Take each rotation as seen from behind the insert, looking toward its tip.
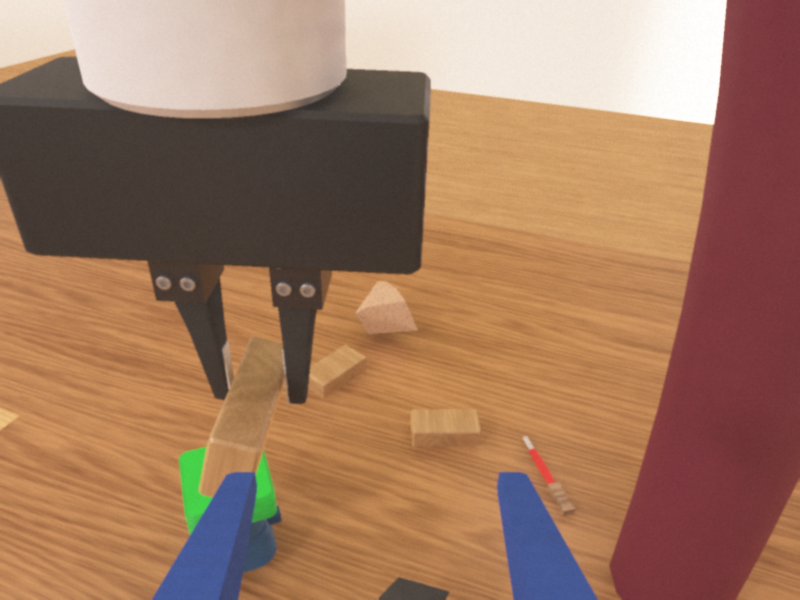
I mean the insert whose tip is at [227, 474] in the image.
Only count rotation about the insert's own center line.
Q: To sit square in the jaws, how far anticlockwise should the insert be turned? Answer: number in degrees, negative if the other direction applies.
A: -15

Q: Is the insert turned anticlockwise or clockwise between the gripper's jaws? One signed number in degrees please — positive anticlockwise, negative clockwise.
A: 15
